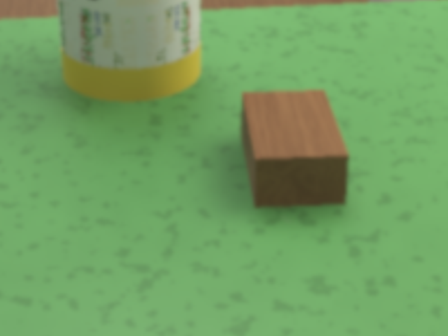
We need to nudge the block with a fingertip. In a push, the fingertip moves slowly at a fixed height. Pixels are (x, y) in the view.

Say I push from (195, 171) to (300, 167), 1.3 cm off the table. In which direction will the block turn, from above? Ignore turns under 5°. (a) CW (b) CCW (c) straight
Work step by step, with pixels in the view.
In the view, it goes mostly right.
The center of mass is at (291, 145). Projected to the push's height, it's at (291, 138).
The push's line passes below the center of mass.
Pushing right, below the center of mass, turns it counterclockwise.
Answer: b
